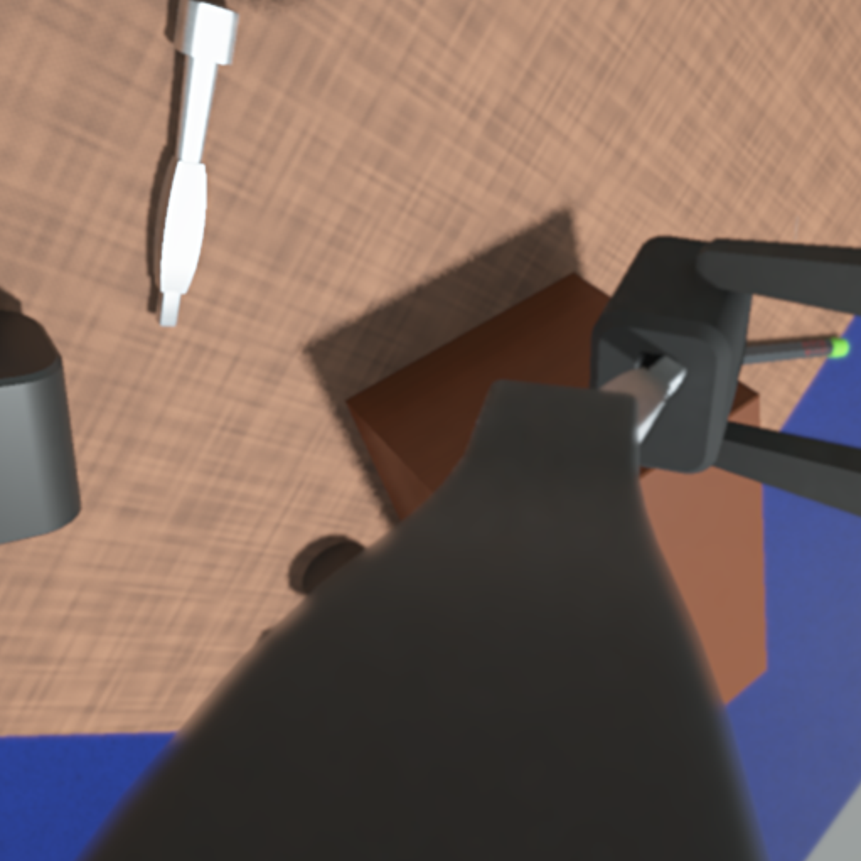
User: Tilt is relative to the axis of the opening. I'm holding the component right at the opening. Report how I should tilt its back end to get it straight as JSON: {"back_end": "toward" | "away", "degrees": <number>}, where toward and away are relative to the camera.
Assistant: {"back_end": "away", "degrees": 7}
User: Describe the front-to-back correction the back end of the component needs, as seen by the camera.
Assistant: Leaning away from the camera
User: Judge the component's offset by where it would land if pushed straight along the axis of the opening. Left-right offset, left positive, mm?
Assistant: -3 mm
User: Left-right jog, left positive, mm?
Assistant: 3 mm
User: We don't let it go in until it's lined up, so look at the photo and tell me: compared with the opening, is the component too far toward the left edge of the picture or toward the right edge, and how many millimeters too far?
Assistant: Toward the right edge, 3 mm
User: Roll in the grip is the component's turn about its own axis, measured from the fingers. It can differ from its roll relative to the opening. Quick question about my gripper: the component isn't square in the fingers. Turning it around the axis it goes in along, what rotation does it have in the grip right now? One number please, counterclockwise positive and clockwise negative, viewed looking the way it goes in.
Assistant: -21°
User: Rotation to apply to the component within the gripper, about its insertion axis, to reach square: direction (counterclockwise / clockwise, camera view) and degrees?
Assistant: counterclockwise, 21°
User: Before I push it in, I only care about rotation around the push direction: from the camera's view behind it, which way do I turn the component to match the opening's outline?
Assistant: Counterclockwise
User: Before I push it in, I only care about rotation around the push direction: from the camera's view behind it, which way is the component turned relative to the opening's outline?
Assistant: Clockwise
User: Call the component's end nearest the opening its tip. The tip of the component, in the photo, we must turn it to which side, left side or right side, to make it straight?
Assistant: left
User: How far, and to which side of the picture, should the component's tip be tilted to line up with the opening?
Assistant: 11° to the left
